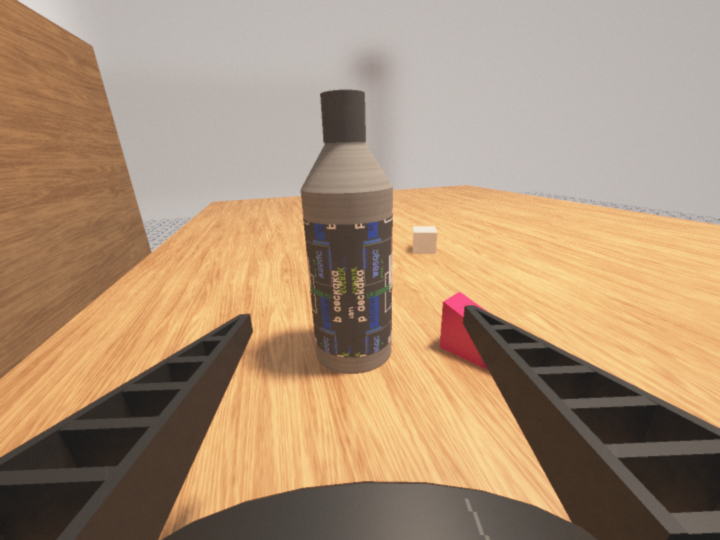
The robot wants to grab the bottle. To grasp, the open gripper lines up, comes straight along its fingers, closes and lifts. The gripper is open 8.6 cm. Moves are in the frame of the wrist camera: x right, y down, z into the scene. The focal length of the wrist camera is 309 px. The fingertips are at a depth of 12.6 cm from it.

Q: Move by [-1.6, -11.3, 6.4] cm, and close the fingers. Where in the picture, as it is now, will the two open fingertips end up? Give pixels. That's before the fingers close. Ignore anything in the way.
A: [261, 120] and [401, 116]

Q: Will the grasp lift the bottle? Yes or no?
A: No
